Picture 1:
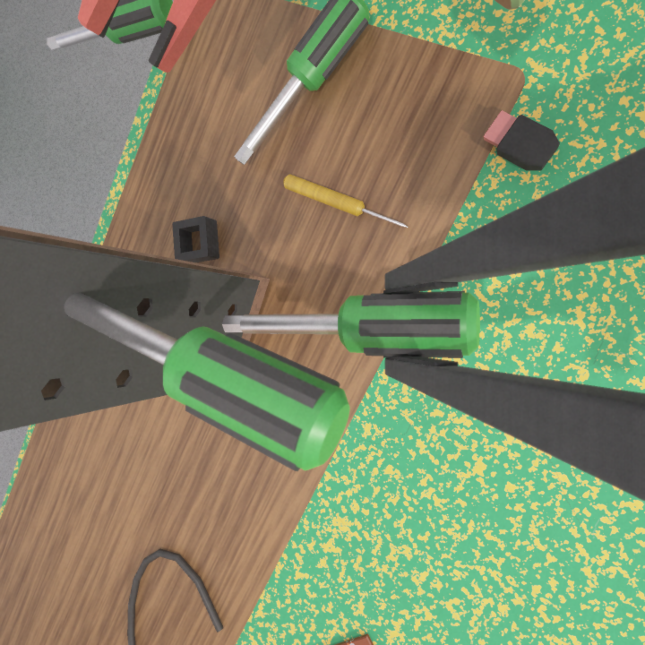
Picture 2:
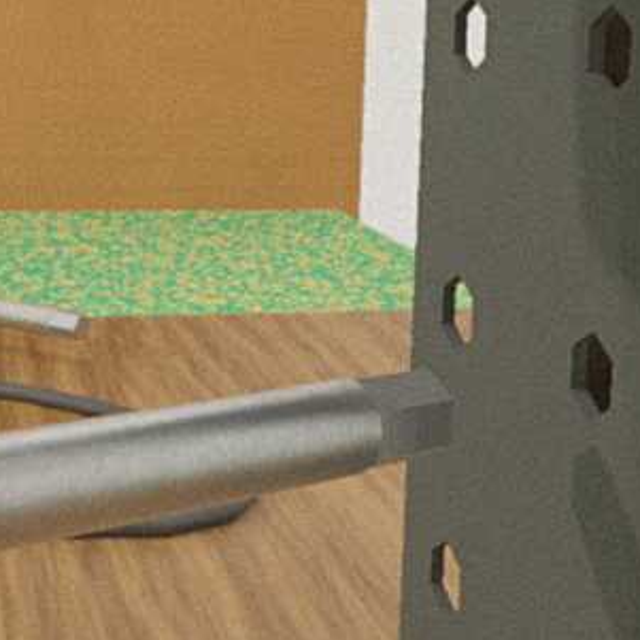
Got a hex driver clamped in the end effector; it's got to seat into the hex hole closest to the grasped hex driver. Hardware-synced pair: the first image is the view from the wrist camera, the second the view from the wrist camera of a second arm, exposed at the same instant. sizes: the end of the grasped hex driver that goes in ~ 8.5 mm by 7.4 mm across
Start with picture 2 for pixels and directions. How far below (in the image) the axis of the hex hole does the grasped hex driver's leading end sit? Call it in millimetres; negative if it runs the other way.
+2
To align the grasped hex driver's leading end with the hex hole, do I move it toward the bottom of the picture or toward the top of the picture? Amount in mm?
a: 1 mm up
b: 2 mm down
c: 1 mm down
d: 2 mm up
d
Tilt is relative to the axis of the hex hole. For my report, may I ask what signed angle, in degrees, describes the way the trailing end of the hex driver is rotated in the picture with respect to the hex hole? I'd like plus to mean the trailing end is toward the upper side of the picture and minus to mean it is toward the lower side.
-4°
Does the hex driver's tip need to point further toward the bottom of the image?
Yes
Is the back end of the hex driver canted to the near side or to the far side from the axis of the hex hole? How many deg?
21° to the near side
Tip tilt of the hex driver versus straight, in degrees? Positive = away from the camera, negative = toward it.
+21°
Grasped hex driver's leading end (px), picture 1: [226, 324]
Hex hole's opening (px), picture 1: [194, 309]
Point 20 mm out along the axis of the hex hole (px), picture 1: [229, 325]
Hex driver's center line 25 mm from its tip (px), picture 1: [275, 324]
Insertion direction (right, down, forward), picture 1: [-0.87, -0.36, 0.35]
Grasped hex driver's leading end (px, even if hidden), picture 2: [428, 412]
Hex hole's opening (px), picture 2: [591, 376]
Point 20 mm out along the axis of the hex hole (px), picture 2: [401, 389]
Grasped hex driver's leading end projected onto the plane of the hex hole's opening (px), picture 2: [585, 400]
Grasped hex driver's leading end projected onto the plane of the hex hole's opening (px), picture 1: [197, 311]
